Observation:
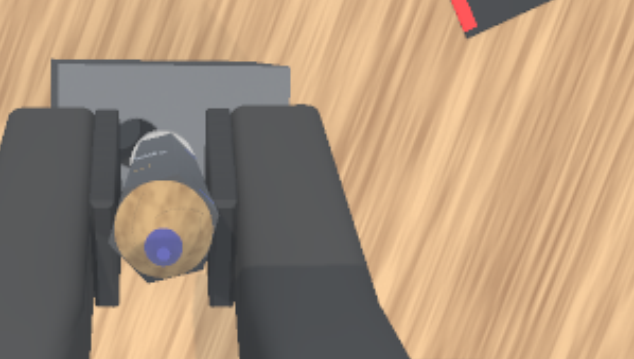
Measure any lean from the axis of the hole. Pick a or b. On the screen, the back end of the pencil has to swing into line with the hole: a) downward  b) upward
a
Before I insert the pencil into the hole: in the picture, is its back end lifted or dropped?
Lifted
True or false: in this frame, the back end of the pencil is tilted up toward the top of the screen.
True
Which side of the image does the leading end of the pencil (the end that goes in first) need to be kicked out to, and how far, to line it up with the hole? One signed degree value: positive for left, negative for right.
7°
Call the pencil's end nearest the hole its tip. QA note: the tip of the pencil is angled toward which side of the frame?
Right
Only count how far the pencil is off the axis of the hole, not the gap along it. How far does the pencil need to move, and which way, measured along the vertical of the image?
3 mm toward the bottom
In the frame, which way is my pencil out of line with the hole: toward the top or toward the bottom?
top
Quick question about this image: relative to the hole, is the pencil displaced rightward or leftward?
It's displaced leftward.
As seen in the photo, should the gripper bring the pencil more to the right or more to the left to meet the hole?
It should bring it more to the right.
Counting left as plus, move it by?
-2 mm
